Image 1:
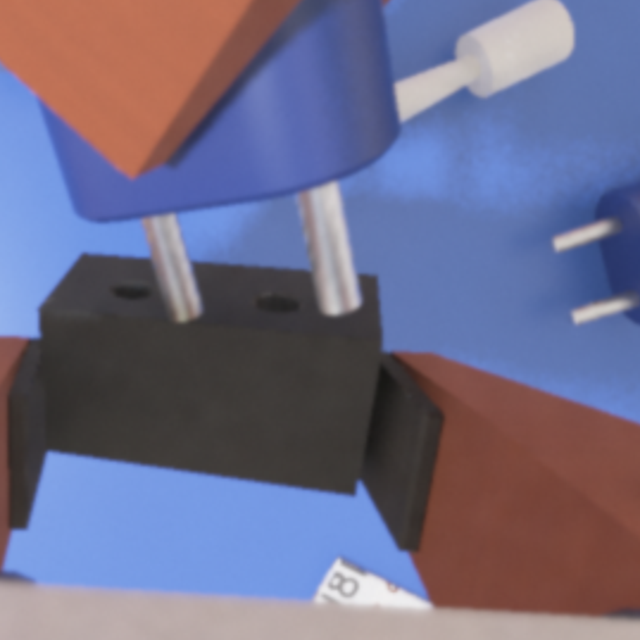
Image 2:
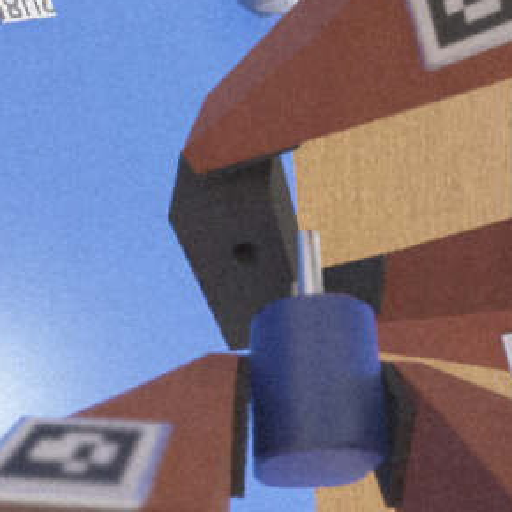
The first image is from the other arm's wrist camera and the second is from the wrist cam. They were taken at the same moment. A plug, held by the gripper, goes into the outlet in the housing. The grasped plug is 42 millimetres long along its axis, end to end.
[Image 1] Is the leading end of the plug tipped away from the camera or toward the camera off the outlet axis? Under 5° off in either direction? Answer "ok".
ok
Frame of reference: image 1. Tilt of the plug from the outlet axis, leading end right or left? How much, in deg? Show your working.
Leading end at [259, 313]
20 mm back along its center line: [217, 143]
If it were straight, that would be at [275, 136]
The difference has a component of 57.1 px left
At about 9.78 px/mm, that's 57.1 / 9.78 = 5.8 mm
Its rear end leans asin(5.8 / 20) = 17° that way, so its leading end points right
Answer: right, 17°
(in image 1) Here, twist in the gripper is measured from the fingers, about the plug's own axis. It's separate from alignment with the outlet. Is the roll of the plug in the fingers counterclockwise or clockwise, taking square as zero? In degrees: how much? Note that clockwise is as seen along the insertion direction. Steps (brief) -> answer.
Across its leading end, its midline runs from [172, 318] to [360, 307]
Square in the fingers, that would run from [171, 318] to [360, 307]
So it's rolled about 1° clockwise
Answer: clockwise, 1°
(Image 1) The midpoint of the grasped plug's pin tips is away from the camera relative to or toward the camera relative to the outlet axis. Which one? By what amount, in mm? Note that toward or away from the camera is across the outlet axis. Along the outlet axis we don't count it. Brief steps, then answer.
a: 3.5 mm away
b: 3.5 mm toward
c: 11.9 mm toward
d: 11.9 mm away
Image 1: leading end at [259, 313], outlet at [203, 295]
Image 2: leading end at [300, 261], outlet at [256, 287]
Let g be the gap along the axis, d the offset away from image 1's camera, and s the offset to the right in image 1
s ≈ 6.8 mm
In image 1 it looks -1.8 mm out along the axis: 0.92 g + 0.4 d - 0.01 s = -1.8
In image 2 it looks 8.4 mm across the axis (right is positive): -0.92 d - 0.38 s = 8.4
Solving: g = 3.3 mm, d = -11.9 mm
Answer: c
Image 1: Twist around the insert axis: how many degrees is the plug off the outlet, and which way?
17°, clockwise
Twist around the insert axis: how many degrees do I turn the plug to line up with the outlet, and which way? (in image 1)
17°, counterclockwise
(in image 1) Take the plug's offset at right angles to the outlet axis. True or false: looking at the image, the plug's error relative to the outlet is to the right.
True
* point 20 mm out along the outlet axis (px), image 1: [212, 141]
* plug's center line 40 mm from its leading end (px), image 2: [315, 459]
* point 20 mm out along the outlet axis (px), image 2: [252, 359]
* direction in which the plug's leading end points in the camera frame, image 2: [-0.01, -0.95, 0.32]
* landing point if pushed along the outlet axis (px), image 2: [300, 250]
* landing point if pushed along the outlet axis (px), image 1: [256, 338]
